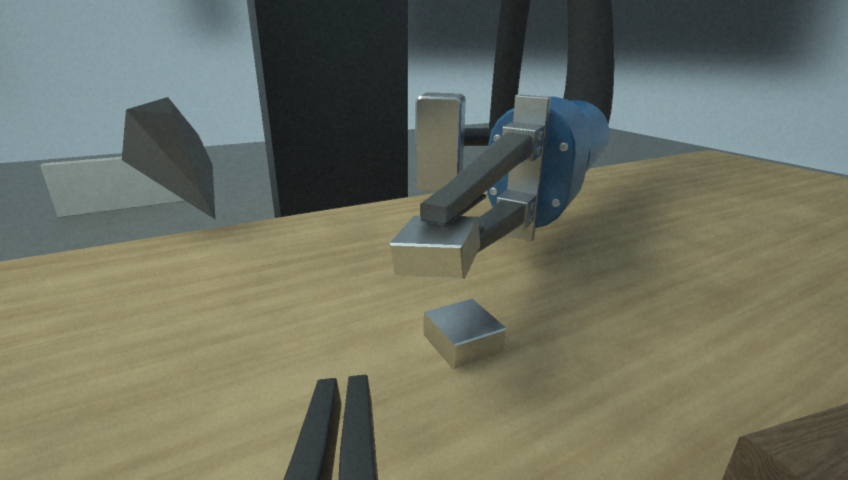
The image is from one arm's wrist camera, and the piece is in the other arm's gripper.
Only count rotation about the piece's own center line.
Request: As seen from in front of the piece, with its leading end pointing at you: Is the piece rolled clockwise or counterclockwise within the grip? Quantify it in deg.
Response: Counterclockwise, 6.5°
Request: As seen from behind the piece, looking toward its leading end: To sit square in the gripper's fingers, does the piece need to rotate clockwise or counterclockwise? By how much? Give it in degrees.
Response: Counterclockwise, 6.5°
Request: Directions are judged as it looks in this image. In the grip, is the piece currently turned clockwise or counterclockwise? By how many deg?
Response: Counterclockwise, 6.5°
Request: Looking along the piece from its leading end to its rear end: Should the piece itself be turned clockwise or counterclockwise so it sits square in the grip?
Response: Clockwise
